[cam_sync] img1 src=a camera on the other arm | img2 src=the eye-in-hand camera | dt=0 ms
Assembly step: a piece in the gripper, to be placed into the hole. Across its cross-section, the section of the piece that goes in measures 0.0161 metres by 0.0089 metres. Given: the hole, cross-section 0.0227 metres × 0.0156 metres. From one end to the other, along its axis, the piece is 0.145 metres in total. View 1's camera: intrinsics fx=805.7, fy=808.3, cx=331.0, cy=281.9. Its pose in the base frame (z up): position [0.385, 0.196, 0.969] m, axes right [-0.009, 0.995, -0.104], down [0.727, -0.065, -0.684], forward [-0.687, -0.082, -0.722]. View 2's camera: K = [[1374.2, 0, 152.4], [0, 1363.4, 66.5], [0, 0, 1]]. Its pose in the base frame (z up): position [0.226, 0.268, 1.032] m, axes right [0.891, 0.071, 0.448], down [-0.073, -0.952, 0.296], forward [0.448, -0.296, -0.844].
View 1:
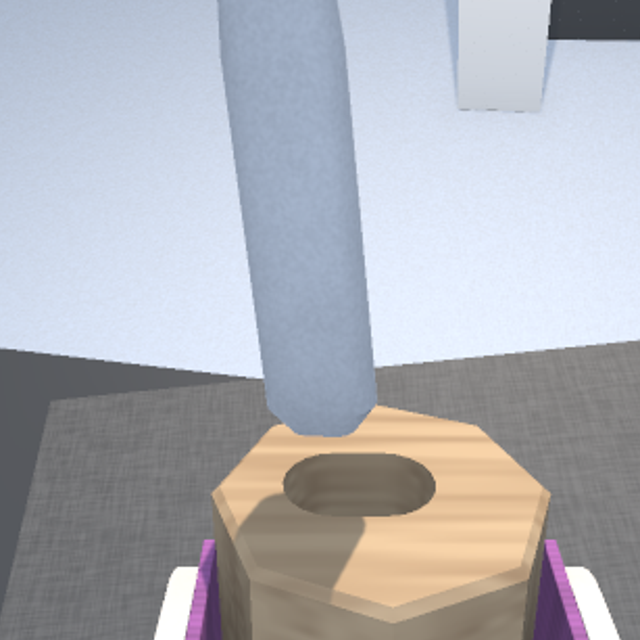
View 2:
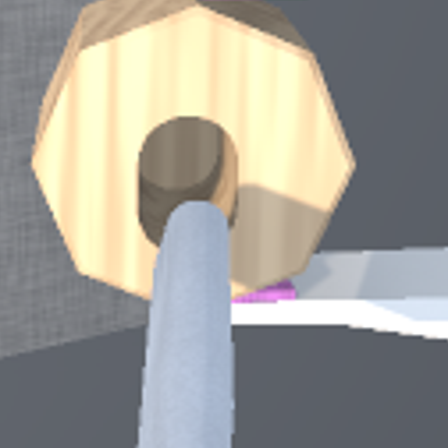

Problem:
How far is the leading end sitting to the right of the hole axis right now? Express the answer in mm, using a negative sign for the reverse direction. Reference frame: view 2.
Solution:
-1.0

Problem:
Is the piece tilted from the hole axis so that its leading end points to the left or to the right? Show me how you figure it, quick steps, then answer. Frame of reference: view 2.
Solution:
Leading end at (191, 238)
50 mm back along its center line: (185, 423)
If it were straight, that would be at (218, 384)
The difference has a component of 40.2 px to the left
At about 8.81 px/mm, that's 40.2 / 8.81 = 4.6 mm
Its back end leans asin(4.6 / 50) = 5° that way, so its leading end points to the right
Answer: Right

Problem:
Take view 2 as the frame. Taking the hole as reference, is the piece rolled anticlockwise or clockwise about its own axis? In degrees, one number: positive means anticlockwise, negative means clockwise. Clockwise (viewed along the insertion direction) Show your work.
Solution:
Across its leading end, its midline runs from (173, 233) to (208, 242)
Matched to the hole, that would run from (173, 237) to (209, 238)
So it's rolled about 15° clockwise
Answer: -15

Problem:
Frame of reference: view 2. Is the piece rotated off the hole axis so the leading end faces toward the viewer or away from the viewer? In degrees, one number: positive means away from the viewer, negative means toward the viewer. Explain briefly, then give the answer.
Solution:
Leading end at (191, 238)
50 mm back along its center line: (185, 423)
If it were straight, that would be at (218, 384)
The difference has a component of 33.1 px away from the viewer
At about 8.08 px/mm, that's 33.1 / 8.08 = 4.1 mm
Its back end leans asin(4.1 / 50) = 5° that way, so its leading end points toward the viewer
Answer: -5

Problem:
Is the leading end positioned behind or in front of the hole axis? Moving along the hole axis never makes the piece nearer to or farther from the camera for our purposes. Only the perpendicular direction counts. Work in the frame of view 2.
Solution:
Behind

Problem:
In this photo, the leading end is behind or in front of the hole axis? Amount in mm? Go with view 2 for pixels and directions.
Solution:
Behind, 5.0 mm
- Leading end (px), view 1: (324, 427)
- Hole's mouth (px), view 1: (359, 482)
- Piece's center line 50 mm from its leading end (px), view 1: (284, 71)
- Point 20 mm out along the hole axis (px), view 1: (360, 362)
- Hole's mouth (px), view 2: (187, 186)
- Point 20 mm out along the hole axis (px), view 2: (196, 228)
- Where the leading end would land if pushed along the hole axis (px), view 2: (187, 217)
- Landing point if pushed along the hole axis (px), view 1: (324, 482)
